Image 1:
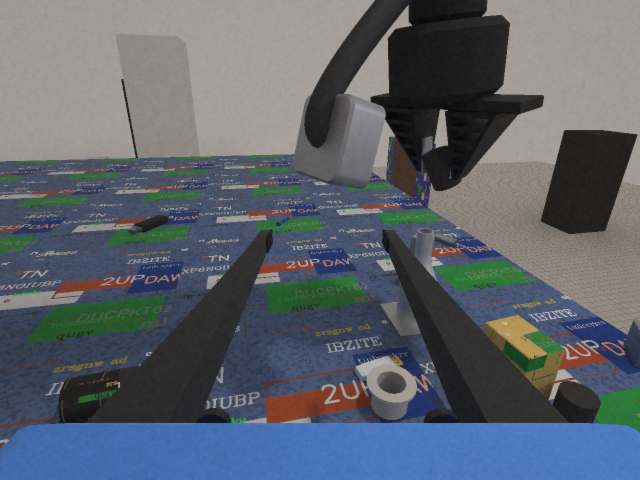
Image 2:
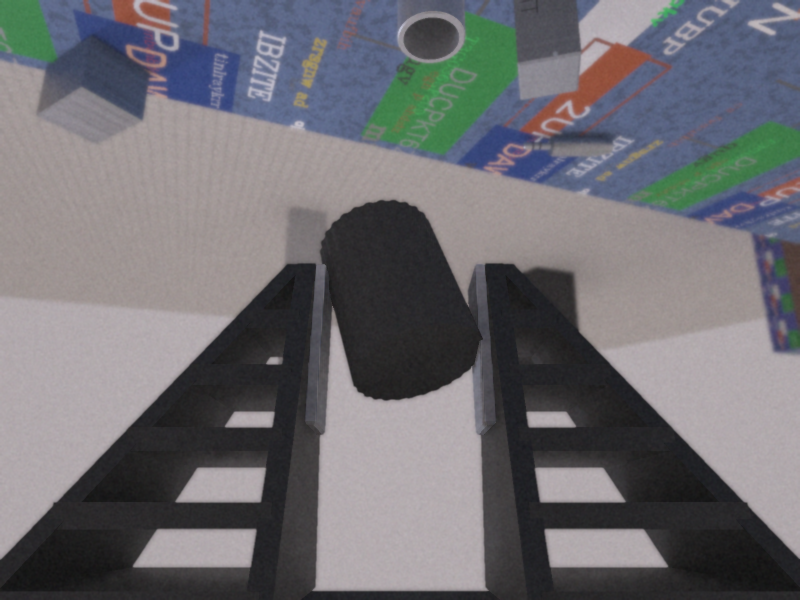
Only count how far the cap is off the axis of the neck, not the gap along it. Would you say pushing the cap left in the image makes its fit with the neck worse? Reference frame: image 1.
No
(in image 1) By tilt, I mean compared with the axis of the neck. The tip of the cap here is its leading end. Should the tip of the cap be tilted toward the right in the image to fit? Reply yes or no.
no
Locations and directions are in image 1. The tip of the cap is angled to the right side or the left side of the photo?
It is angled to the right side.
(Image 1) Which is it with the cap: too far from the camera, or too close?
Too close to the camera, 1.4 mm.
